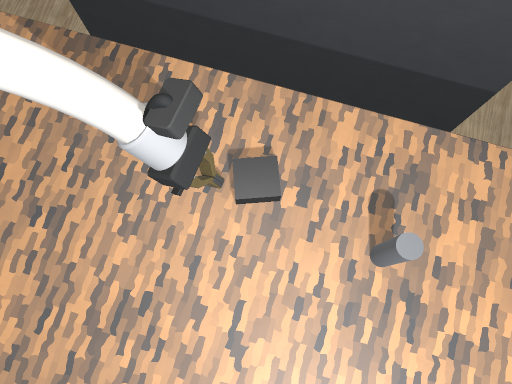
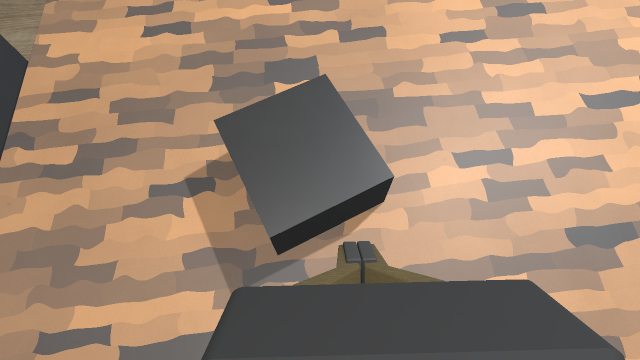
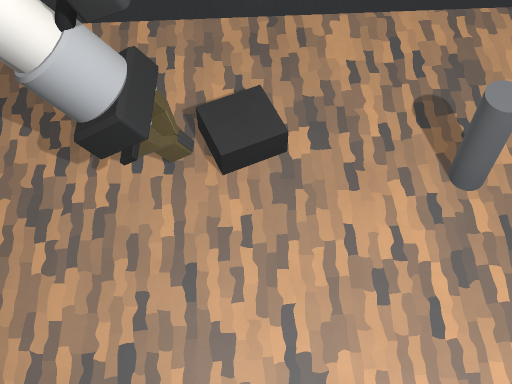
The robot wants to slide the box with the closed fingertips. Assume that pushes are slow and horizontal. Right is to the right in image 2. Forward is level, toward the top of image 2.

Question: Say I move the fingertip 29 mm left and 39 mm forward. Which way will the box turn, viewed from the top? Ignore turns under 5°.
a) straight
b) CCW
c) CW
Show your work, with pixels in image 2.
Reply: The push goes from [356, 271] to [288, 184].
In image 2, it goes mostly up.
The center of mass is at [302, 162].
The push's line passes left of the center of mass.
Pushing up, left of the center of mass, turns it clockwise.
Answer: c
